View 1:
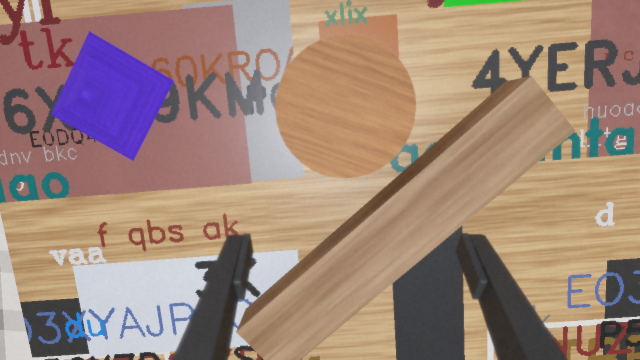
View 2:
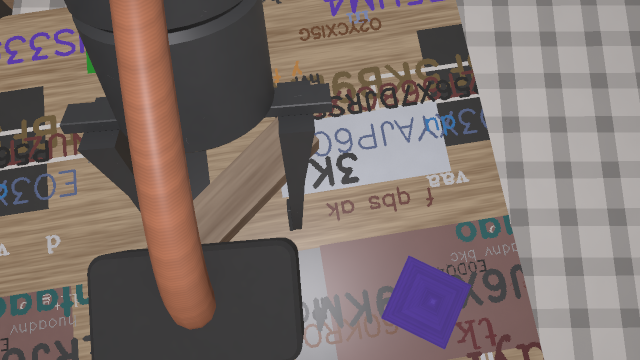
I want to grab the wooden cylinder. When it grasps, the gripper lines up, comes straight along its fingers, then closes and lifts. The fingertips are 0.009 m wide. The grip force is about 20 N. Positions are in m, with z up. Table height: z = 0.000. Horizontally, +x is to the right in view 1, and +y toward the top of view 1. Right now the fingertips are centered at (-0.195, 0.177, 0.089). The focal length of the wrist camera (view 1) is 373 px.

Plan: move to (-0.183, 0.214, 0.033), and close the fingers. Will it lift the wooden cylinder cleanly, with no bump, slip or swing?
No

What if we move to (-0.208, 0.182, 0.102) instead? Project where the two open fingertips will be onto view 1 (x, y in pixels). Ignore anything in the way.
(195, 240) and (429, 239)

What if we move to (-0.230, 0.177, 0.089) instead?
(143, 241) and (348, 241)

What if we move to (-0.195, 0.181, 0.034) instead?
(274, 196) and (416, 196)

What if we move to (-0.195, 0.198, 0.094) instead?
(246, 179) and (468, 178)

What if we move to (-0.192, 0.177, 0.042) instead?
(279, 207) and (427, 207)

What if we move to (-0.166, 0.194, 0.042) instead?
(338, 169) and (490, 169)

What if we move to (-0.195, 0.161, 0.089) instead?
(253, 289) and (454, 289)

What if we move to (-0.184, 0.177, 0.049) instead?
(295, 212) and (451, 211)
